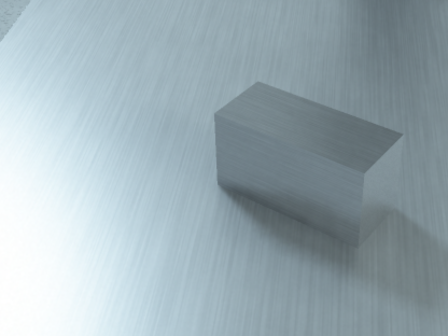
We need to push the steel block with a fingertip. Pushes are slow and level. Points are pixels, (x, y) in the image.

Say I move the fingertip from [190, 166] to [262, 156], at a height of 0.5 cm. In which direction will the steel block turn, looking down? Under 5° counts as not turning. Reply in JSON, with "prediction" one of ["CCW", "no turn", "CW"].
{"prediction": "CW"}
